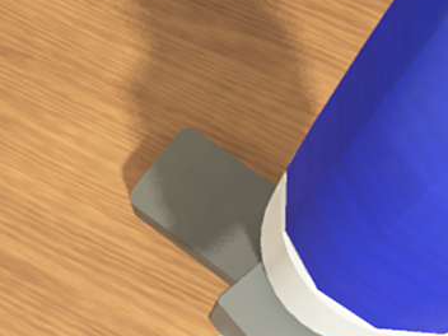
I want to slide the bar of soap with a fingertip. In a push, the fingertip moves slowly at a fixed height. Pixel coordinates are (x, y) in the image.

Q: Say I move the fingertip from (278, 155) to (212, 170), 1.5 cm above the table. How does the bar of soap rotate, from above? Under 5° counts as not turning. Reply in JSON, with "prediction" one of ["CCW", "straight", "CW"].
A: {"prediction": "CCW"}
